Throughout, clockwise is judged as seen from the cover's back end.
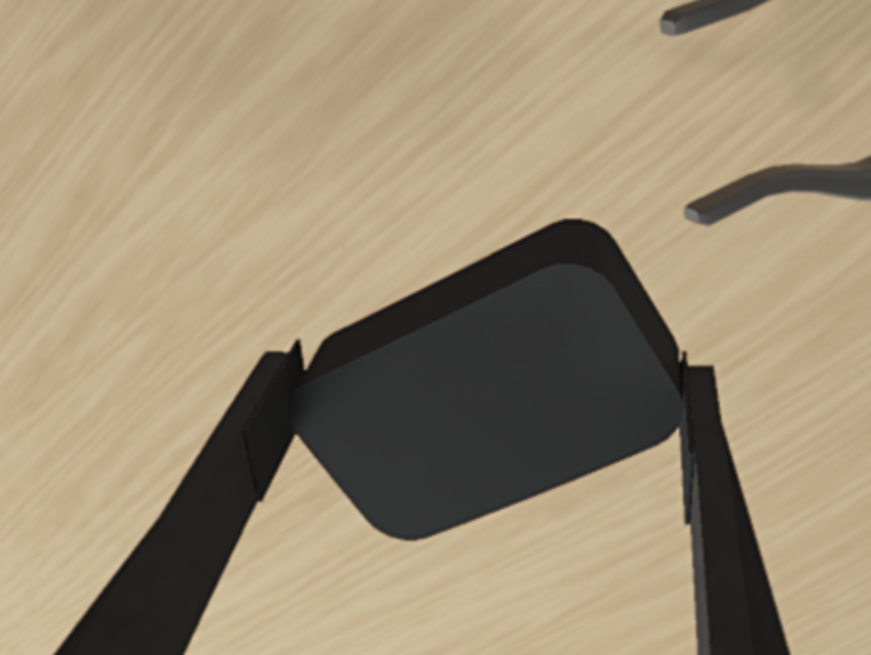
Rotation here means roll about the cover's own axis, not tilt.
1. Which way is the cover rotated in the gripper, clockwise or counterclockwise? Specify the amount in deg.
29.3 deg counterclockwise

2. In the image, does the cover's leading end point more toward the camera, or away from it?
away
